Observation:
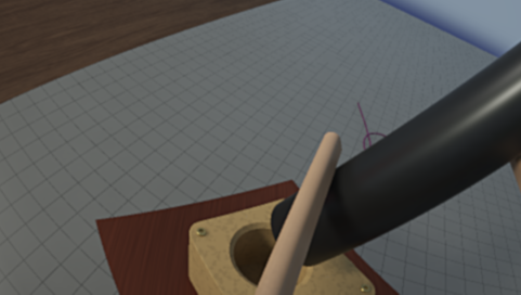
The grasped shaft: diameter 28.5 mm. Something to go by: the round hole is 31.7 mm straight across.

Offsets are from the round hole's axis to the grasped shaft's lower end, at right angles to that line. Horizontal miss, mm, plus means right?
7 mm
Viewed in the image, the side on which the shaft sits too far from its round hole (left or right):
Right
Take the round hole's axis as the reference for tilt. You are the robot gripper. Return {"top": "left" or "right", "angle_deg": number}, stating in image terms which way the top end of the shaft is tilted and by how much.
{"top": "right", "angle_deg": 28}
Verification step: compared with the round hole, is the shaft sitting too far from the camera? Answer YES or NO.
YES
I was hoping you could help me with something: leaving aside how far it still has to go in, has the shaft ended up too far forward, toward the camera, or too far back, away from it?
back
